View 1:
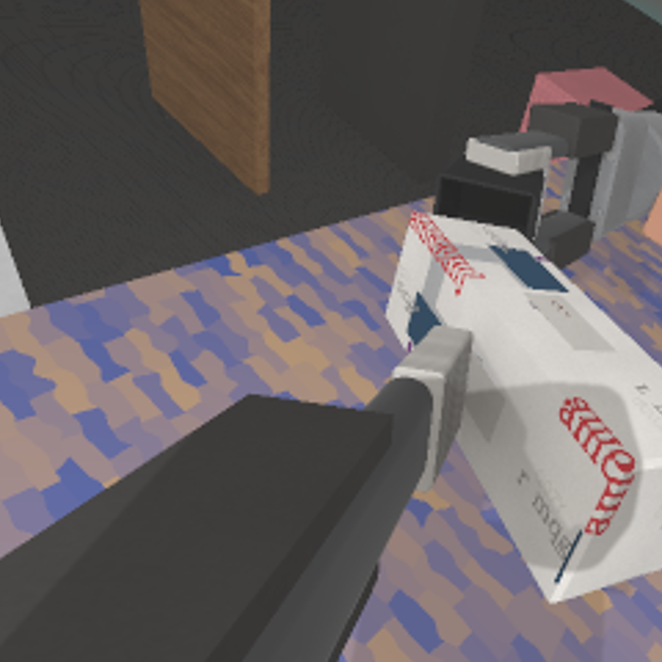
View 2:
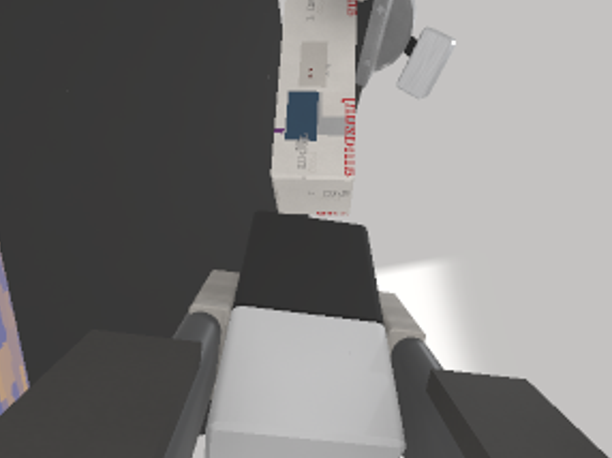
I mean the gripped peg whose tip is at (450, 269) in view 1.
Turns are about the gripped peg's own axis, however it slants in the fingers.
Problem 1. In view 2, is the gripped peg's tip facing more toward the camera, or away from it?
Toward
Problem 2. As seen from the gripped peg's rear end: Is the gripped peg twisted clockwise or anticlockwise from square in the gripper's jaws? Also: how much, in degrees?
13° clockwise
